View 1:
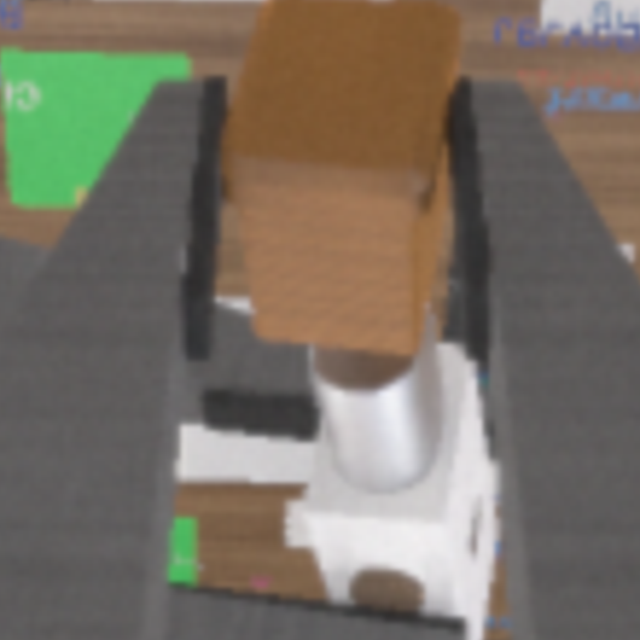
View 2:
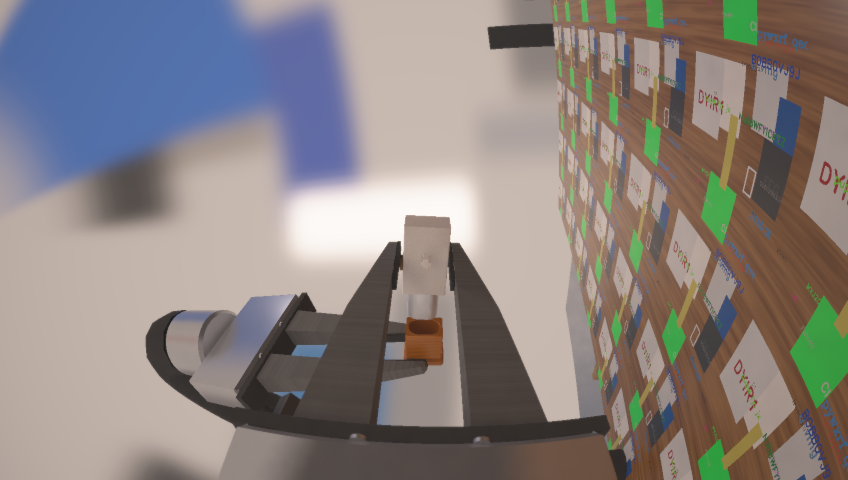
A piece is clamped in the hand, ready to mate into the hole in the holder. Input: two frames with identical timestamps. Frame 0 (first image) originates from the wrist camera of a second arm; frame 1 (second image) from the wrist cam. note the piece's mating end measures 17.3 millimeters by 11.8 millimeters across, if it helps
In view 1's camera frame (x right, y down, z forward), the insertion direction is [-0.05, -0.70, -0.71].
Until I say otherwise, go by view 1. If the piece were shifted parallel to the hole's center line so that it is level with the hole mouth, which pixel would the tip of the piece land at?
(364, 273)

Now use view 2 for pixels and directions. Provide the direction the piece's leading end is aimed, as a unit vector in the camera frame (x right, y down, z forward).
[-0.04, 0.90, 0.43]

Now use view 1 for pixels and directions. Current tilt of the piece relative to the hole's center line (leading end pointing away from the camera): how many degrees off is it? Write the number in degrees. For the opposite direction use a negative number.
-1

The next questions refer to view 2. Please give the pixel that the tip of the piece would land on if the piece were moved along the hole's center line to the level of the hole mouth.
(421, 324)

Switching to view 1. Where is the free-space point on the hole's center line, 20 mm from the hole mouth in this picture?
(362, 377)

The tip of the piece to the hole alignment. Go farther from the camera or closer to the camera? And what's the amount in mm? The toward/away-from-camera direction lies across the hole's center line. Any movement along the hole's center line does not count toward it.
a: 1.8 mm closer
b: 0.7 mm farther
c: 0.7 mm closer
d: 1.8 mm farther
d

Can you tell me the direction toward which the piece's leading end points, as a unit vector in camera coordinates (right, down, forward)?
[-0.13, -0.69, -0.72]

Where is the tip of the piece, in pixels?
(368, 327)

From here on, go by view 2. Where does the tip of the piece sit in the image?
(422, 313)

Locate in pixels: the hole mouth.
(424, 326)

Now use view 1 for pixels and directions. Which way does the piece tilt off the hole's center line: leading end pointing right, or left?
Left

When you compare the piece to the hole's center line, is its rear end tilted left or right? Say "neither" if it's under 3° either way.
Right

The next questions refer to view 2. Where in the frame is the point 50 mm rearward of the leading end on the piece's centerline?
(426, 236)

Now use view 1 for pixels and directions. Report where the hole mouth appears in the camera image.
(354, 260)

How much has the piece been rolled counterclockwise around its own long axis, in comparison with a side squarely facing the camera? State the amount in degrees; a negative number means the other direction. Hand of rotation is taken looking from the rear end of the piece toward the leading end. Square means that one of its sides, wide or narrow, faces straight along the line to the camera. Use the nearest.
19

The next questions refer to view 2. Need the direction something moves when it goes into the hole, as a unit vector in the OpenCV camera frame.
[-0.01, 0.87, 0.50]

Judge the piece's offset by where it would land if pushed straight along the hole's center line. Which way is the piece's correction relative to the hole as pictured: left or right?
Right

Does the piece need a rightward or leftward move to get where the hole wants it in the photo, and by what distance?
Rightward, 1.5 mm
